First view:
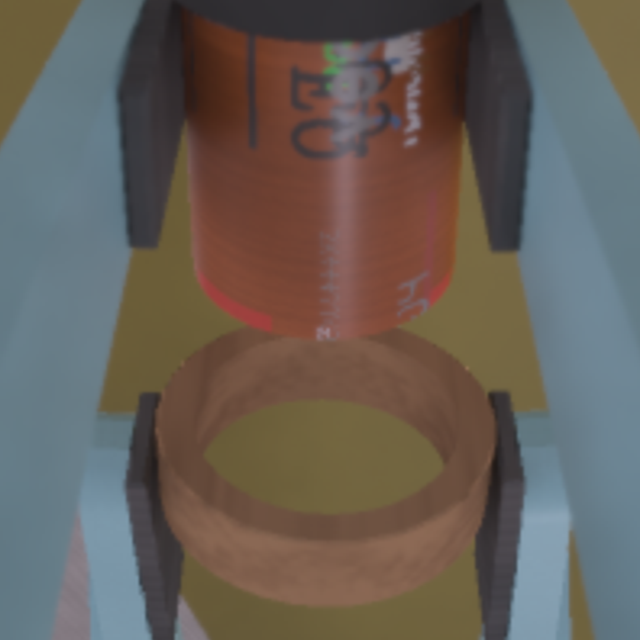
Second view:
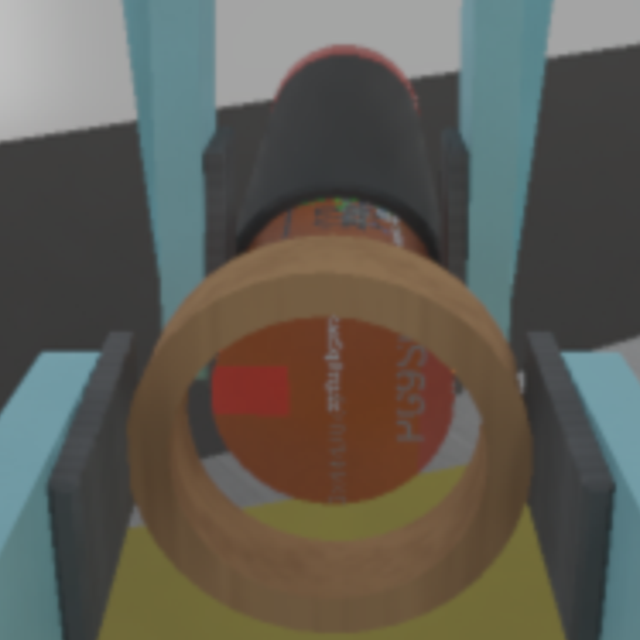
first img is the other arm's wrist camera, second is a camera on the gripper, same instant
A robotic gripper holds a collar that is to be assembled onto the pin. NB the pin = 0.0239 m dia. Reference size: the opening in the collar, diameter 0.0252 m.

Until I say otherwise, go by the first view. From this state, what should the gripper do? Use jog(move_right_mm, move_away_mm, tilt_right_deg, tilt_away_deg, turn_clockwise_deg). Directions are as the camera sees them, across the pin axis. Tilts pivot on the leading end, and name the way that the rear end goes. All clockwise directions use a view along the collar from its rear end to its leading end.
jog(-0.3, 5.7, 2, 0, 0)
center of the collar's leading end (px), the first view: (326, 418)
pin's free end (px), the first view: (324, 255)
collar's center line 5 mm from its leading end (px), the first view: (324, 452)
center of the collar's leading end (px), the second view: (333, 414)
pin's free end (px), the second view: (333, 398)
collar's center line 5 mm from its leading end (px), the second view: (330, 439)
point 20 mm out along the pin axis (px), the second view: (329, 494)
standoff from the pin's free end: 16 mm
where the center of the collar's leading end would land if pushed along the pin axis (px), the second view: (336, 344)
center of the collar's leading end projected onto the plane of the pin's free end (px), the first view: (327, 294)
